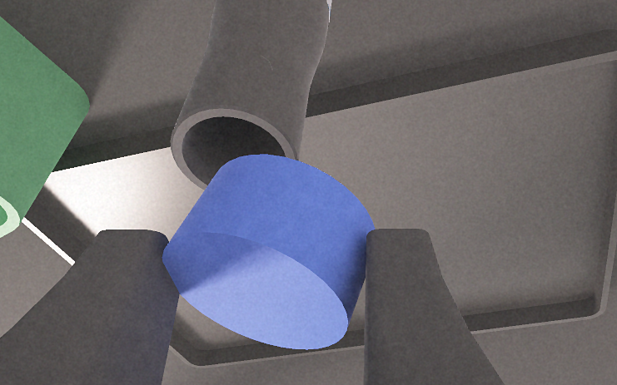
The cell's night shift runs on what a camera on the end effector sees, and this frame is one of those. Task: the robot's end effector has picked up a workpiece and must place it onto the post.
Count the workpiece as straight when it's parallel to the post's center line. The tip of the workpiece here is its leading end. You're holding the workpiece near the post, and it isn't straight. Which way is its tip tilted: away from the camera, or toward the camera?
toward
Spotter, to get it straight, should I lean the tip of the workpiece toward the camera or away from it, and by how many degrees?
Away from the camera, 6°
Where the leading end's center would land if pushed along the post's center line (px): [302, 160]
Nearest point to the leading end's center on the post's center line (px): [218, 219]
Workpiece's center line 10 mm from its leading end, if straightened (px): [284, 287]
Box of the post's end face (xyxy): [170, 106, 297, 202]
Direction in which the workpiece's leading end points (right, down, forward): [0.26, -0.75, 0.61]
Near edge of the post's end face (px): [242, 109]
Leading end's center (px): [294, 220]
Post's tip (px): [235, 159]
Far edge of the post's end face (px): [229, 201]
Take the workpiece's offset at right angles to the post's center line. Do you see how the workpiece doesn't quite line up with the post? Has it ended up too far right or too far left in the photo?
It's ended up too far right.
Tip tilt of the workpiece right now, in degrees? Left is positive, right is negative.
-14°
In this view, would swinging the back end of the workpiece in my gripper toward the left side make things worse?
Yes
